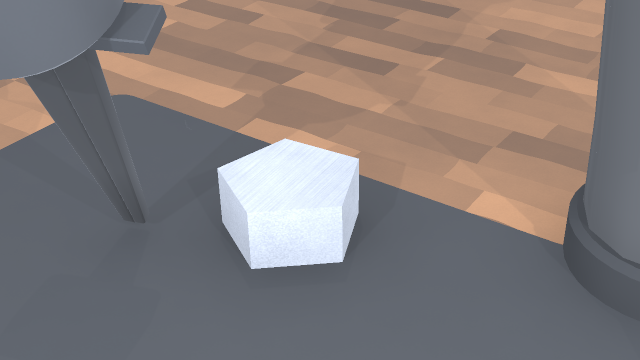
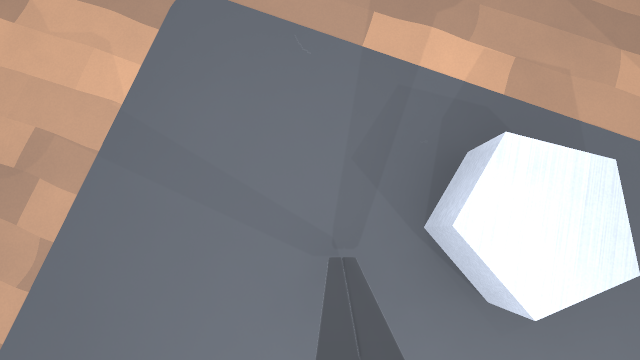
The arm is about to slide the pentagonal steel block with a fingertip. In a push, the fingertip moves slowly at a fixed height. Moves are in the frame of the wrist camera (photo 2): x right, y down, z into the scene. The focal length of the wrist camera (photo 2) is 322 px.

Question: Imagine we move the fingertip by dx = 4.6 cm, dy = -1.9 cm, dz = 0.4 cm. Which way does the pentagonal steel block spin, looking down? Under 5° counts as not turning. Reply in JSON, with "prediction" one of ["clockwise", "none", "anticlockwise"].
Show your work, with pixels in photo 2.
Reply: The push goes from (341, 262) to (458, 209).
In photo 2, it goes mostly right.
The center of mass is at (522, 221). Projected to the push's height, it's at (509, 222).
The push's line passes above the center of mass.
Pushing right, above the center of mass, turns it clockwise.
Answer: {"prediction": "clockwise"}
